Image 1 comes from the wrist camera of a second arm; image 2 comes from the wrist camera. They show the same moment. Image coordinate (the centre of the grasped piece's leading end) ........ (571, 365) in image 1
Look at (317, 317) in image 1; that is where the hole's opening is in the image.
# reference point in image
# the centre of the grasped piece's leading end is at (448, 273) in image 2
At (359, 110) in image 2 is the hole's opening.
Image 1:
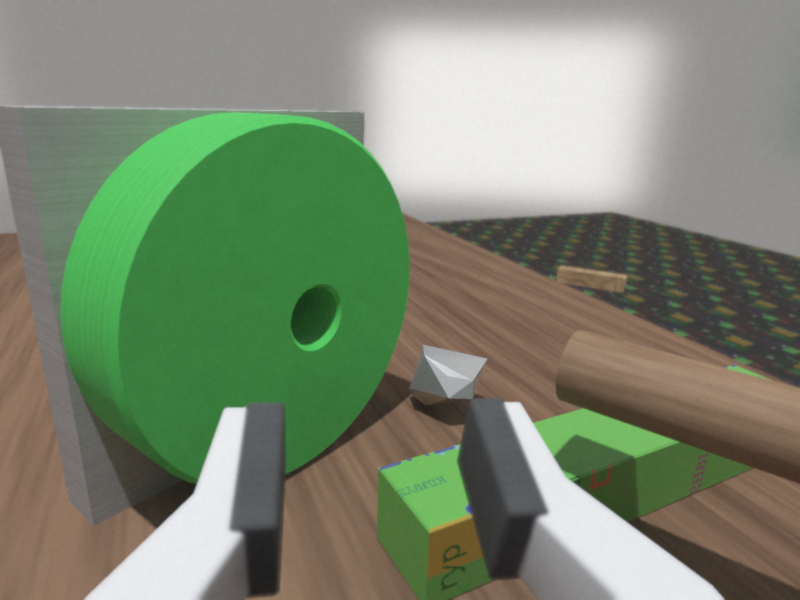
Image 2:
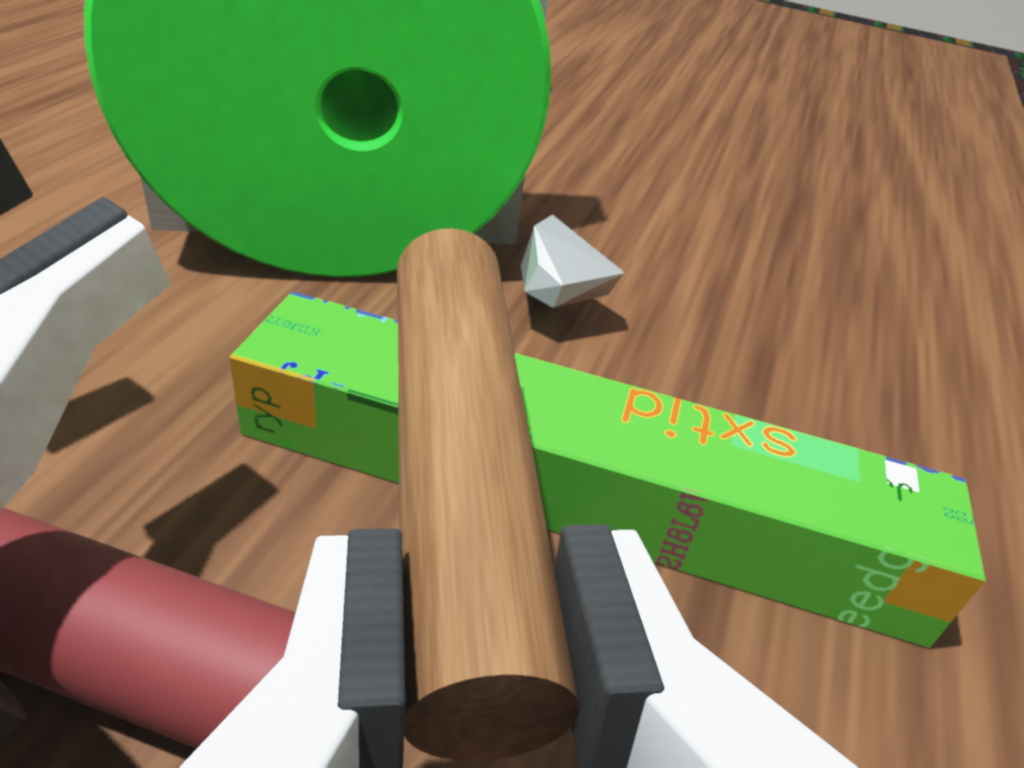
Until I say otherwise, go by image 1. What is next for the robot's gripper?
Move the grasped piece 10 mm toward the bottom of the picture and 17 mm to the near side. Then push it straight in.
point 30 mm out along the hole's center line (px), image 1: (387, 342)
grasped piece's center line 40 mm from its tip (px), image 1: (738, 416)
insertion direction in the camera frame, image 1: [-0.78, -0.23, 0.59]
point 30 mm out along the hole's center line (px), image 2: (355, 161)
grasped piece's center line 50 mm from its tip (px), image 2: (466, 460)
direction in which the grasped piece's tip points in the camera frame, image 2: [-0.11, -0.66, 0.74]
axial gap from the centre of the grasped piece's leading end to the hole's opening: 79 mm
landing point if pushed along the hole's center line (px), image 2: (432, 109)
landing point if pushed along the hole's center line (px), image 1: (357, 299)
